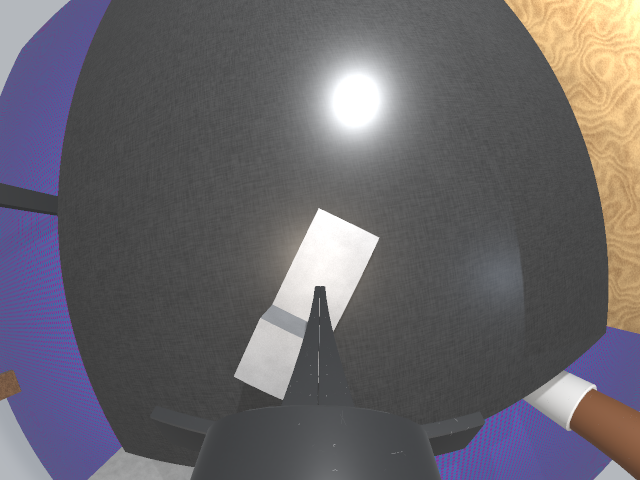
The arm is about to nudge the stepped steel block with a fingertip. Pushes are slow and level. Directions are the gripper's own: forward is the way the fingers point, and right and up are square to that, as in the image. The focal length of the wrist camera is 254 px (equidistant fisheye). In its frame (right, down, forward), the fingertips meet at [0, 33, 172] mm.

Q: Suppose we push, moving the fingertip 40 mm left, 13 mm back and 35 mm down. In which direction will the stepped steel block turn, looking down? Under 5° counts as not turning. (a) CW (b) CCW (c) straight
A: b

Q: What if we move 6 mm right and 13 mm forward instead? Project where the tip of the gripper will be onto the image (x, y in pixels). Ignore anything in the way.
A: [328, 279]
